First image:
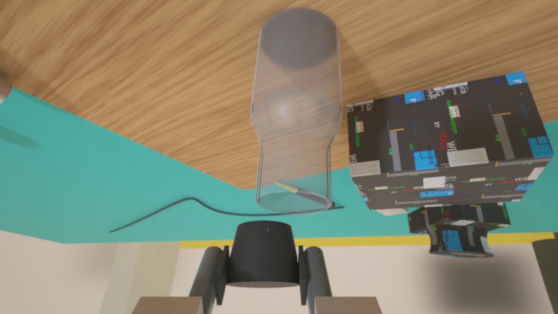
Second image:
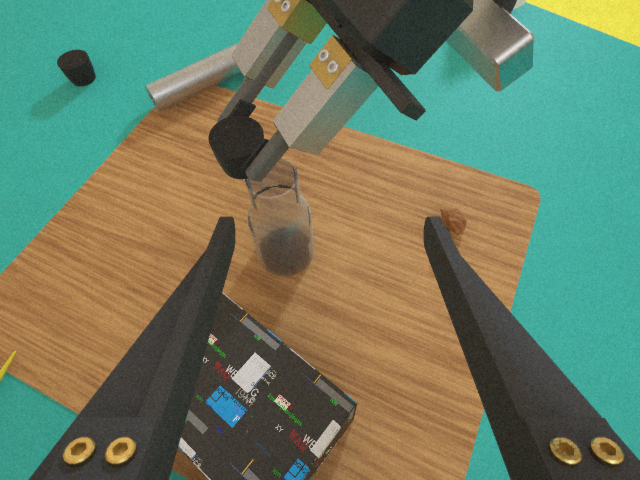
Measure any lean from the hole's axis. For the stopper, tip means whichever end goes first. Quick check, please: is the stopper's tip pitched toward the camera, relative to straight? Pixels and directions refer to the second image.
No

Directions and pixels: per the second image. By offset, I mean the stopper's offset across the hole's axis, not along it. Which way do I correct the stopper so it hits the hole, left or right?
right

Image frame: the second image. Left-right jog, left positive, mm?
-14 mm

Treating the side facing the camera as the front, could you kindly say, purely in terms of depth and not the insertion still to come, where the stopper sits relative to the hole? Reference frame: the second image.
Behind it

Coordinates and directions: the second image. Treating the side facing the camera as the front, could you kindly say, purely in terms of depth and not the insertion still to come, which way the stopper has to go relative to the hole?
Toward the front

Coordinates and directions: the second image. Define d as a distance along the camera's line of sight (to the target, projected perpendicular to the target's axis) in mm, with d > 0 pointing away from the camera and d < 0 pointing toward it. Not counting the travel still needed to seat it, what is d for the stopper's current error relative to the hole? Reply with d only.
8
